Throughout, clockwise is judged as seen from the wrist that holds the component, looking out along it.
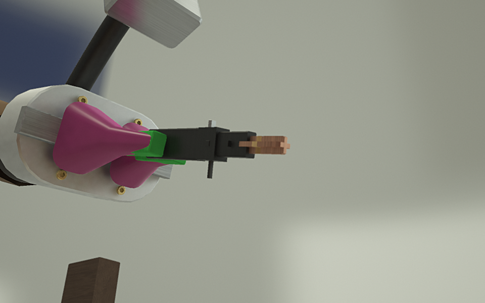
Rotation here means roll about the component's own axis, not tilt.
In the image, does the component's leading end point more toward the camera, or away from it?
Toward
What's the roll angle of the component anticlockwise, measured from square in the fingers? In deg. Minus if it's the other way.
-10
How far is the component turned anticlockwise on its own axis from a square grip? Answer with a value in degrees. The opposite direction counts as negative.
-10
